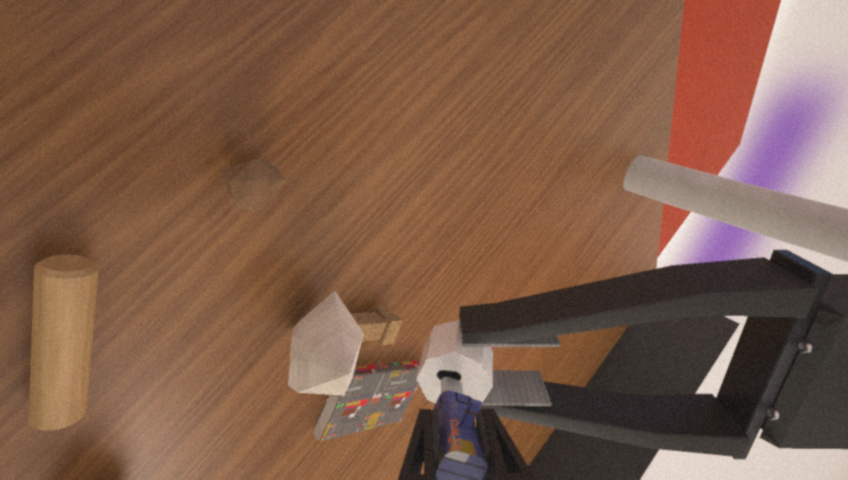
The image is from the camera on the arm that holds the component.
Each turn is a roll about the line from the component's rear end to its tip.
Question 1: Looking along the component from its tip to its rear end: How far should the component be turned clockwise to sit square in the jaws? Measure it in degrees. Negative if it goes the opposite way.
20

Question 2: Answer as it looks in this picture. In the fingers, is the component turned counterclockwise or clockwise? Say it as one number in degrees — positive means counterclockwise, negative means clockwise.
-20

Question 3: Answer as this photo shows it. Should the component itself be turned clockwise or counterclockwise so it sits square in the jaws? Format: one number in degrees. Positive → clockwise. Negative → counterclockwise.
-20

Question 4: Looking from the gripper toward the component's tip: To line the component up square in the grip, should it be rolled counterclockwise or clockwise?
Counterclockwise
